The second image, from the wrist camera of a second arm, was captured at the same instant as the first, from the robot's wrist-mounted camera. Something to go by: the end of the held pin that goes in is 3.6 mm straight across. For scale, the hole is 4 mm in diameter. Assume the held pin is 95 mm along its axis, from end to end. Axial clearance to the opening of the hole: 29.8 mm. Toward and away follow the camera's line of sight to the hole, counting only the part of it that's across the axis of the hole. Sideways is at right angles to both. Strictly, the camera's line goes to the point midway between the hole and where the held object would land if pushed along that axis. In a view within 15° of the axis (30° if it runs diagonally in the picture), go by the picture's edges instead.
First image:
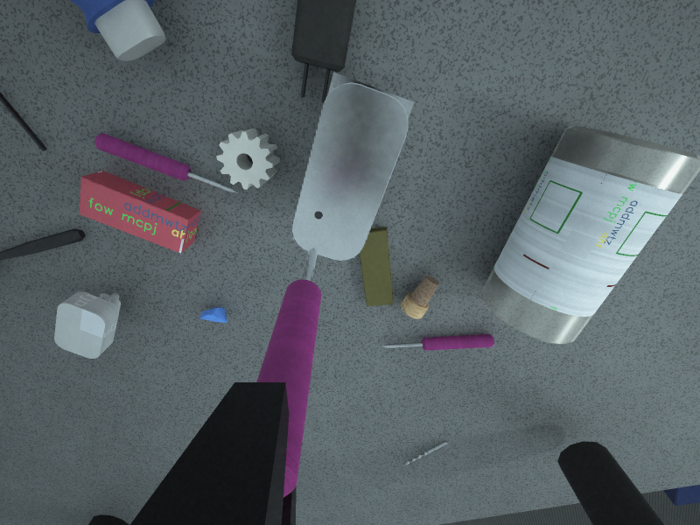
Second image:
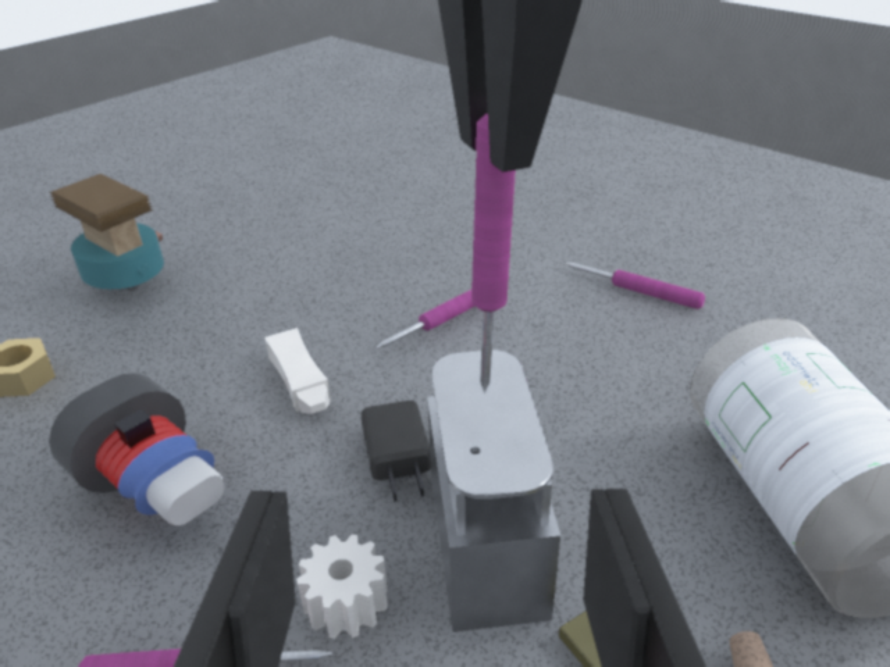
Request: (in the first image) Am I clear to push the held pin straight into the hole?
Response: No. Swing the held pin's rear end 2° left, pivoting on its leading end. Shift the held pin 3 mm left and 3 mm toward the camera. Then push it straight in.
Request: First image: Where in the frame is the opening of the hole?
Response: (318, 215)
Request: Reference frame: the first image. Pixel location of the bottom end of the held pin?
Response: (314, 247)
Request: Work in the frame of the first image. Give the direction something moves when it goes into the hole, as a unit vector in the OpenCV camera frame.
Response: [0.04, -0.47, 0.88]
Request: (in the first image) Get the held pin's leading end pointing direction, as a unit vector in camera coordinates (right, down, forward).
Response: [0.00, -0.46, 0.89]
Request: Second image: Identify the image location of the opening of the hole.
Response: (475, 450)
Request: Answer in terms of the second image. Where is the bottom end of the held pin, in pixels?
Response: (484, 393)
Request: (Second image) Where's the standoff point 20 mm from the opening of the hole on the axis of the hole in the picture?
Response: (475, 409)
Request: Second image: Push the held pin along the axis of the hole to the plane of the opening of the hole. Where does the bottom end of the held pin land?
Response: (484, 456)
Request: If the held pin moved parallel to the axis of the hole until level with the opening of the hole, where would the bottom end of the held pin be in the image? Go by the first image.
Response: (322, 222)
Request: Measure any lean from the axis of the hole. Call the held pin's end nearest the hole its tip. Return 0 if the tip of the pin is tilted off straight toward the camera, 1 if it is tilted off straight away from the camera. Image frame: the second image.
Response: 0
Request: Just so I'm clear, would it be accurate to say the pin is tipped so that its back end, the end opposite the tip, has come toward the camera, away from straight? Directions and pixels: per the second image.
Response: No
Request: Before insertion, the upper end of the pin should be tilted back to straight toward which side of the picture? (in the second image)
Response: Left
